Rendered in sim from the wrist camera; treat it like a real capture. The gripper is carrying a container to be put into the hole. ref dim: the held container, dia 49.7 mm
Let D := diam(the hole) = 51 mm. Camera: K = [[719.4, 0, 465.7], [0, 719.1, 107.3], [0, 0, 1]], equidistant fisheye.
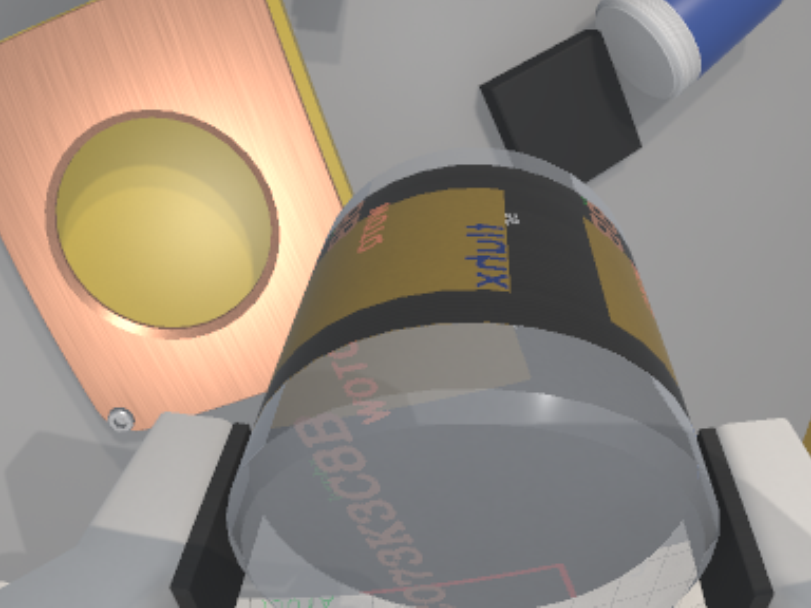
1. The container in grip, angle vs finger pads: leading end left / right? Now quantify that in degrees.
0°
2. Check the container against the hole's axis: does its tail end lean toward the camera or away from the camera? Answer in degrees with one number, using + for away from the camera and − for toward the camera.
9
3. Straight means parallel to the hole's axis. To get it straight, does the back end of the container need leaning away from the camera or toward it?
Toward the camera
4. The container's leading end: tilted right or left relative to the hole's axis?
right
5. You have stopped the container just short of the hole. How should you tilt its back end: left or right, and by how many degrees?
Right, 13°
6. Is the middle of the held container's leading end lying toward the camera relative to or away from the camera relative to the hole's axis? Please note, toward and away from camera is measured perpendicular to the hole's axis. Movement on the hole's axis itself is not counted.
toward
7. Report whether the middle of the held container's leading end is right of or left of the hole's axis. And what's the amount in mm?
right, 59.0 mm
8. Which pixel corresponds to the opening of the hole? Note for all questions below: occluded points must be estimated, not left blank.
[158, 231]
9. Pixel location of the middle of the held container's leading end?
[475, 286]
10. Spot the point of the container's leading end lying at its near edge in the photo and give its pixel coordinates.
[491, 155]
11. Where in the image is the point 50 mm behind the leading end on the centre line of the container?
[472, 541]
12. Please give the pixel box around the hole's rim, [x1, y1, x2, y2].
[53, 119, 270, 332]
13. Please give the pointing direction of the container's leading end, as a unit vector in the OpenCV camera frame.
[0.02, -0.32, 0.95]
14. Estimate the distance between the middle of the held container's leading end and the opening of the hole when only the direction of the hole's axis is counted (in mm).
50.0 mm
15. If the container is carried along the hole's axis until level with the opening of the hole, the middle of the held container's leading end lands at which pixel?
[423, 193]
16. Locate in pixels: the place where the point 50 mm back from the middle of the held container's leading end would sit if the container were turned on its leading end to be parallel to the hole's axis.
[593, 486]
